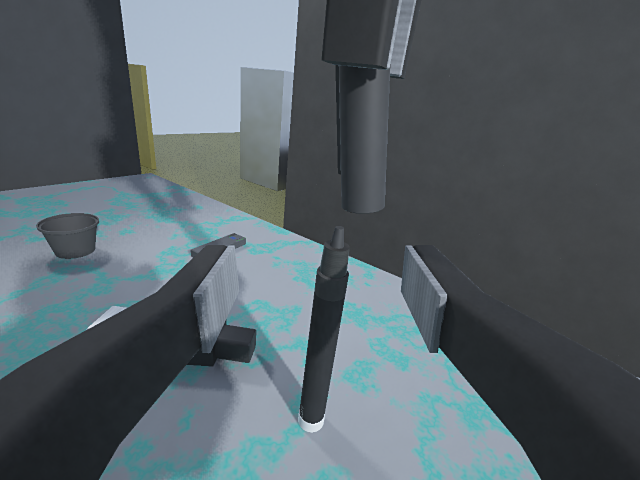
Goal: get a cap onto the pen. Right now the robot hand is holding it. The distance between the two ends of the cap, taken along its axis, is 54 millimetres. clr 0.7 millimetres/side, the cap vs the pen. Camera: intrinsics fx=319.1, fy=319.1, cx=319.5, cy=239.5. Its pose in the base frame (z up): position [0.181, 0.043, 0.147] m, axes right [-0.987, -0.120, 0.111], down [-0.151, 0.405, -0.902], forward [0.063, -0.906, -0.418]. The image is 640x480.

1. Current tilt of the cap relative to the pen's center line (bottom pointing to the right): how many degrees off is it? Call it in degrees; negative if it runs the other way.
9

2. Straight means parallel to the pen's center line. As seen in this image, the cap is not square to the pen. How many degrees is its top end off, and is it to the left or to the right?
9 degrees, to the left

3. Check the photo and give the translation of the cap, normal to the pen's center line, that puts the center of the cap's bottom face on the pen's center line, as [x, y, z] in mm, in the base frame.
[7.2, 5.3, 0.0]

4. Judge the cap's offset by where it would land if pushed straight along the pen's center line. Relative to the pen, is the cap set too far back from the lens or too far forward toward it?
Too far back from the lens, 5.5 mm.

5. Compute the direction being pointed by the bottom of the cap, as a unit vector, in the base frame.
[-0.16, -0.01, -0.99]

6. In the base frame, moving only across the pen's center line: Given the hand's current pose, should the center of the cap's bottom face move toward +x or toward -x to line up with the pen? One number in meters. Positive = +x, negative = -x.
0.0072

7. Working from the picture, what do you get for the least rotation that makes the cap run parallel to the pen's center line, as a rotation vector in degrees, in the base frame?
[1, -9, 0]

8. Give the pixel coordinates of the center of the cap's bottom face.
(362, 206)

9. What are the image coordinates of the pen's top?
(339, 227)

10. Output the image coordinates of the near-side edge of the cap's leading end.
(362, 213)

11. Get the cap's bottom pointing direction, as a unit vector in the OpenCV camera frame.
[0.05, 0.91, 0.41]

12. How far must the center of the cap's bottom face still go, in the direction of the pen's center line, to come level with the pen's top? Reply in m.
0.0072 m

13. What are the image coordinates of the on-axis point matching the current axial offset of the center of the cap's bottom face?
(342, 208)

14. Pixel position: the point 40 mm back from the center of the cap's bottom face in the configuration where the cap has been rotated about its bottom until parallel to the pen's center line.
(384, 84)

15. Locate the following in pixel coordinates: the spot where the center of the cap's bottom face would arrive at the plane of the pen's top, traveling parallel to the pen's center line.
(359, 225)
